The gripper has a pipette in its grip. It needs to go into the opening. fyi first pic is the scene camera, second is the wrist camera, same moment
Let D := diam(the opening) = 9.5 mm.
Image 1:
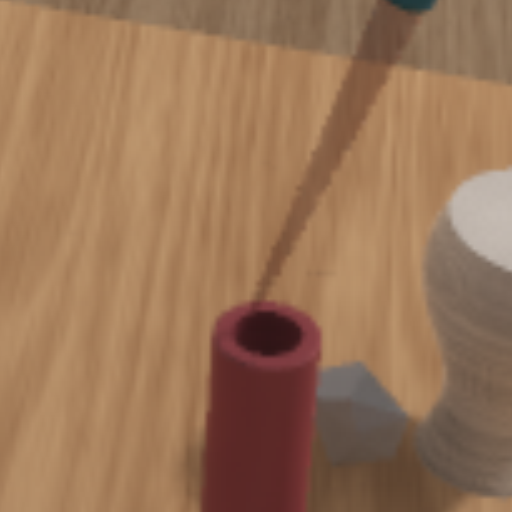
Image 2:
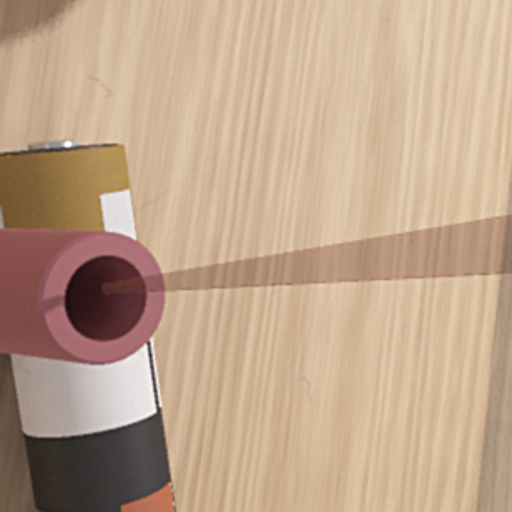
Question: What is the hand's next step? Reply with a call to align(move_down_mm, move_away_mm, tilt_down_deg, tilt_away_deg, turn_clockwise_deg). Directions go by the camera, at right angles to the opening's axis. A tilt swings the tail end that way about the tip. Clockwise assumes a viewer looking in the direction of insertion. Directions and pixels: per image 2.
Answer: align(1.0, 2.1, 9, -20, 0)
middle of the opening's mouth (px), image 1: (267, 333)
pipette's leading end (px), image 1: (253, 309)
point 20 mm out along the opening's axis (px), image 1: (276, 213)
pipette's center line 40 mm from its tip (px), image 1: (376, 55)
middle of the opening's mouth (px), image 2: (106, 298)
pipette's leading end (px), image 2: (105, 288)
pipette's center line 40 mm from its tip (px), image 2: (453, 250)
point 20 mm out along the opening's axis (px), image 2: (220, 307)
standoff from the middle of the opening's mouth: 0.31 cm
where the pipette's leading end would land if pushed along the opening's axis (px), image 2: (89, 287)
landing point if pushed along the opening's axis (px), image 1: (251, 327)
